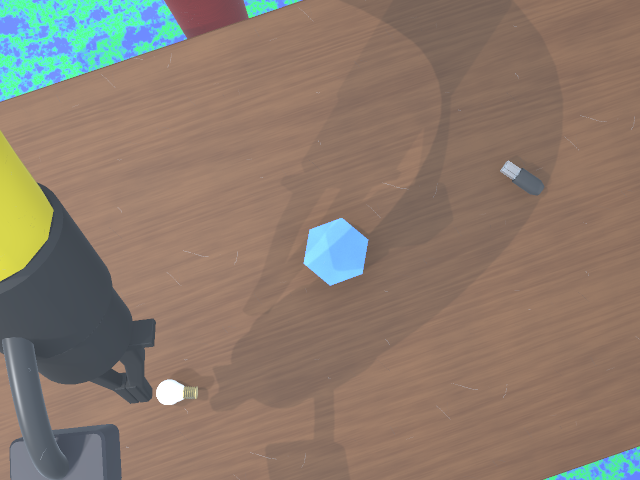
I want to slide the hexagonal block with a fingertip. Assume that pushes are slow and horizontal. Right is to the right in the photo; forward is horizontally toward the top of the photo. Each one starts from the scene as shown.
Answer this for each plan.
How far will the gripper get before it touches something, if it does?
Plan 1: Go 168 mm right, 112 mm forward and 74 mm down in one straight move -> About 184 mm
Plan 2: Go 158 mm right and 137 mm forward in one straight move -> All the way
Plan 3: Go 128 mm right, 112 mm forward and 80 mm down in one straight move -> About 175 mm
